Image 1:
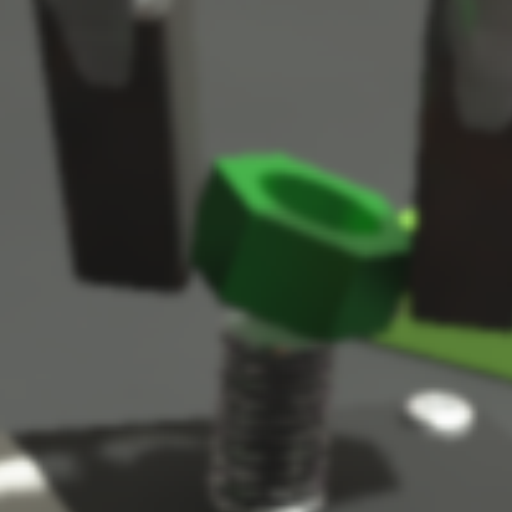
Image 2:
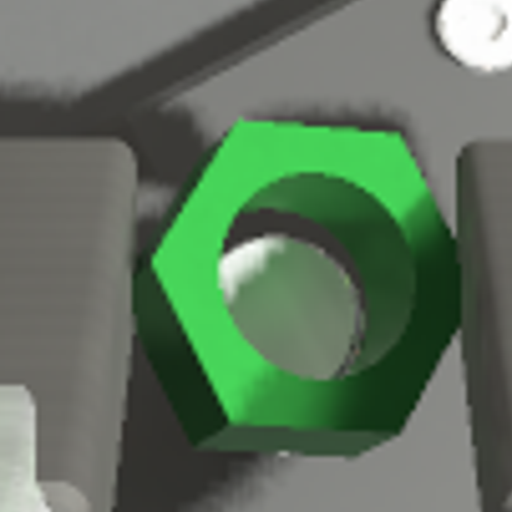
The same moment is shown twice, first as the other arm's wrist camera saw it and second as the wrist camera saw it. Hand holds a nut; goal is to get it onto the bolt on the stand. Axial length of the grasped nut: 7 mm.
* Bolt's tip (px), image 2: x=275, y=319
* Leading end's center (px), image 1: x=282, y=294
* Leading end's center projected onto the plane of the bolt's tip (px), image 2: x=274, y=316
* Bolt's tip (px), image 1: x=280, y=325
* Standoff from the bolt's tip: 2.1 mm
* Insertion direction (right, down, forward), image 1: [-0.10, 0.92, 0.39]
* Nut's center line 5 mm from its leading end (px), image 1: x=310, y=227
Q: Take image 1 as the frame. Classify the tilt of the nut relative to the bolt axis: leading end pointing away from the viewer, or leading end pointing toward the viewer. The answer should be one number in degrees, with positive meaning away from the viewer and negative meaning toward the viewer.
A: +1.7
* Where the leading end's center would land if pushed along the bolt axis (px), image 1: x=280, y=325
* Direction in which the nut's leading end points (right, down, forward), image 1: [-0.38, 0.84, 0.38]
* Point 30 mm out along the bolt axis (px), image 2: x=270, y=142
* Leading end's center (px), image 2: x=274, y=306
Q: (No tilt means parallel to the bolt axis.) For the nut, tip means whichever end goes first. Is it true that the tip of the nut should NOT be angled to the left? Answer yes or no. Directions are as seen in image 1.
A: yes
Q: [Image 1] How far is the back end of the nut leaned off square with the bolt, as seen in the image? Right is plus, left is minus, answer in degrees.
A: 16.3°
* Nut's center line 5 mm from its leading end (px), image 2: x=306, y=283
